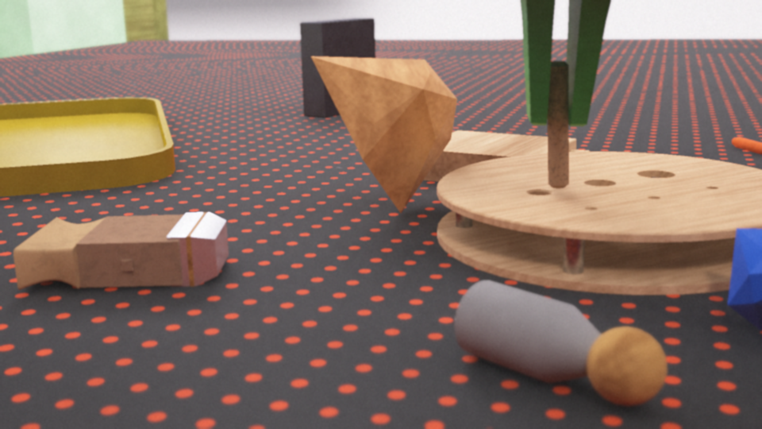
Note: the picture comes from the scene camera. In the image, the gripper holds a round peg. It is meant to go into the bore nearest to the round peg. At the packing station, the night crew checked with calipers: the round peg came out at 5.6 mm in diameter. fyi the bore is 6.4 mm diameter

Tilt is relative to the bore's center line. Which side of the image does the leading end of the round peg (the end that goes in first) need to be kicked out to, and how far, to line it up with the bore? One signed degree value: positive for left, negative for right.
2°
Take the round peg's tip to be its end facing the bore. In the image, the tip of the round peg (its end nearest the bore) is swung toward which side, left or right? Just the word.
right
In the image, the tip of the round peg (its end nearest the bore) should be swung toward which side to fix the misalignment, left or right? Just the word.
left
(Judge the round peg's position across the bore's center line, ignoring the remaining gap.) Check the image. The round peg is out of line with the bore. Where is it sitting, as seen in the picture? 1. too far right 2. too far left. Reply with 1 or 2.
1
